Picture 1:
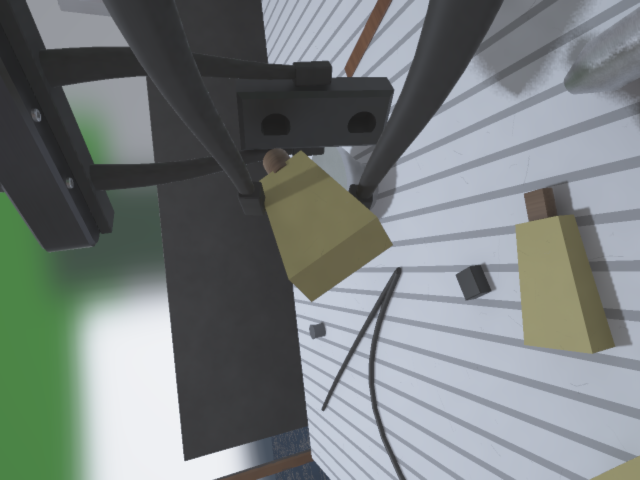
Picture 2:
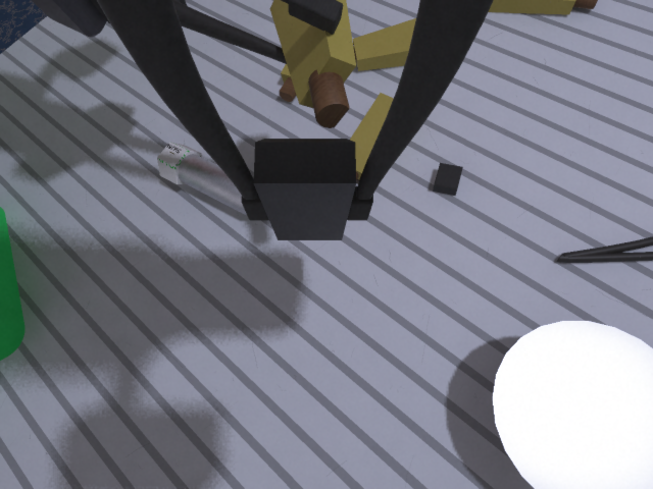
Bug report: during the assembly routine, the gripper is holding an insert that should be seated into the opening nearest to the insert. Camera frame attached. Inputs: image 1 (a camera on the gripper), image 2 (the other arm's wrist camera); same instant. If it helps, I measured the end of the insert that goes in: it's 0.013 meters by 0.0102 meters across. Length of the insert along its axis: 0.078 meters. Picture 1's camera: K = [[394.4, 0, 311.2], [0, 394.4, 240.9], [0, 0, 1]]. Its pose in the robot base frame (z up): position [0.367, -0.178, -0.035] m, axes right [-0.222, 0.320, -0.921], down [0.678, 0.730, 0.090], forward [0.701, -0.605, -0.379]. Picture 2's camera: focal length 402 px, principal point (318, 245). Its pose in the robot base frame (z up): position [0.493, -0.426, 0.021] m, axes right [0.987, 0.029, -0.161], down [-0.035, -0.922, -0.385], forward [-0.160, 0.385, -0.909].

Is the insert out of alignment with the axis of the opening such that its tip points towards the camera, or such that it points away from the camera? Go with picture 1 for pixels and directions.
away
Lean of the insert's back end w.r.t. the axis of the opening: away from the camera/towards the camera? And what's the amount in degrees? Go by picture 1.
towards, 8°
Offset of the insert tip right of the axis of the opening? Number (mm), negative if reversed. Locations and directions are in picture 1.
-2.5
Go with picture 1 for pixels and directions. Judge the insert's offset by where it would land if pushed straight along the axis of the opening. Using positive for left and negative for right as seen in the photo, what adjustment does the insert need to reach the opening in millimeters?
-2.5 mm
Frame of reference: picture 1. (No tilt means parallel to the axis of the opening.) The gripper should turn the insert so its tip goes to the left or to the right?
So the tip goes to the right.
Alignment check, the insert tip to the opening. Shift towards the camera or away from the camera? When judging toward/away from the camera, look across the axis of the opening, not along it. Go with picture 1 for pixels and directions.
towards
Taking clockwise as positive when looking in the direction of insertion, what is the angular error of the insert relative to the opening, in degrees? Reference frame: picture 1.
-31°
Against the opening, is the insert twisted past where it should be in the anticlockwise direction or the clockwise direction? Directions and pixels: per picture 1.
anticlockwise
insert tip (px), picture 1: (275, 160)
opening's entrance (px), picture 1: (275, 127)
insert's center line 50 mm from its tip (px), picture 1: (313, 217)
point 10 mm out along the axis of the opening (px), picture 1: (277, 138)
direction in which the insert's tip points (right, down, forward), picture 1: [-0.36, -0.59, 0.73]
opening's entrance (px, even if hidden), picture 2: (310, 159)
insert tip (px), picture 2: (333, 116)
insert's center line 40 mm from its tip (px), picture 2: (316, 40)
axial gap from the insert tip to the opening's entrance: 16.0 mm
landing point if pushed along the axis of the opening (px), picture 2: (333, 157)
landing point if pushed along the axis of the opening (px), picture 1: (272, 141)
